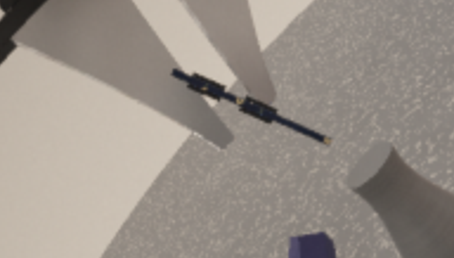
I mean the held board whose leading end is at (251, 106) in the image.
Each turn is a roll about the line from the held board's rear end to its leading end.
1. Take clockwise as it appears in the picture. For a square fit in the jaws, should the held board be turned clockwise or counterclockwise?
clockwise
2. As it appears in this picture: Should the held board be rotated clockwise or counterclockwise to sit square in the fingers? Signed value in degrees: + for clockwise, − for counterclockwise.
24
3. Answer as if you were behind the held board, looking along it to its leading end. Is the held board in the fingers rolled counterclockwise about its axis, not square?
no
